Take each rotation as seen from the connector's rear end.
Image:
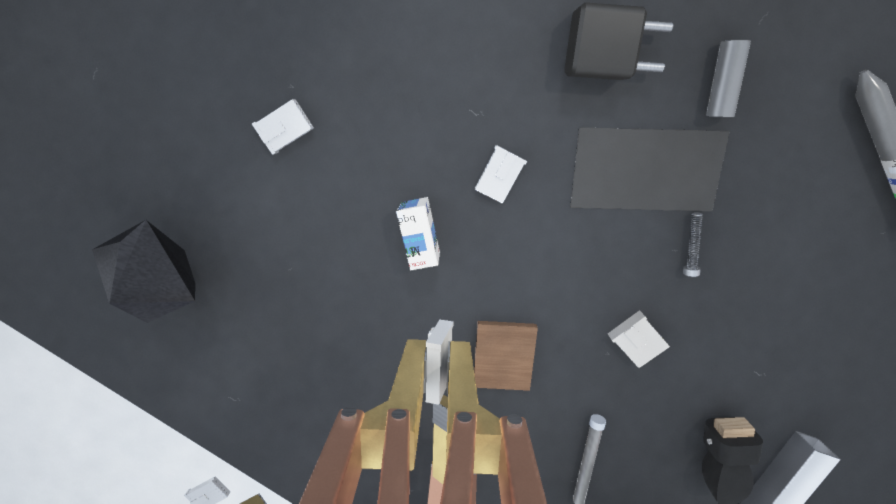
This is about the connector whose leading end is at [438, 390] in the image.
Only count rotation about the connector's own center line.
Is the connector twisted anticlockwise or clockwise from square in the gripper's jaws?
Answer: Clockwise
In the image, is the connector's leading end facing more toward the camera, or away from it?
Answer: Away
